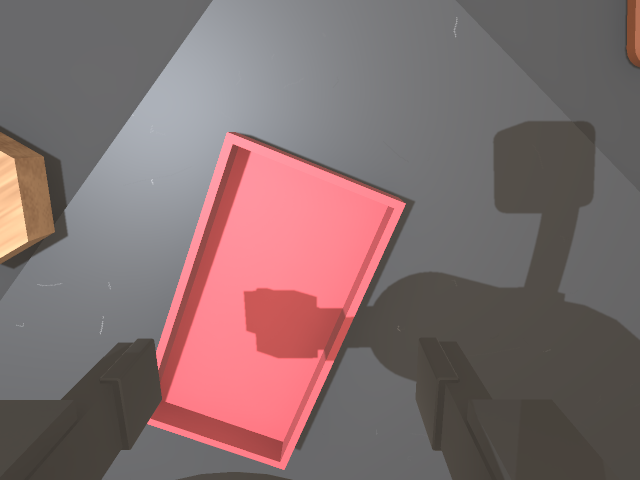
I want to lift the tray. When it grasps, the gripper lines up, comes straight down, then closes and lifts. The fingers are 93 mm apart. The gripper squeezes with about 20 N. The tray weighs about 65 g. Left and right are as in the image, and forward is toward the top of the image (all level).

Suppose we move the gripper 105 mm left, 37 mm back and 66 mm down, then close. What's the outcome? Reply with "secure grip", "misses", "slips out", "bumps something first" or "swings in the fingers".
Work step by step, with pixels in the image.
Open fingertips: [26, 358] and [194, 357]
Their height above the table: 9 mm
Way in: clear.
The fingers overlap it by 9 mm from their tips.
Width at the pads: 18 mm
Once gripped, the pads press on it head-on.
Weight: about 65 g
Center of mass: [263, 309], 62 mm horizontally from the middle of where it's gripped
The pads can hold that.
Answer: secure grip
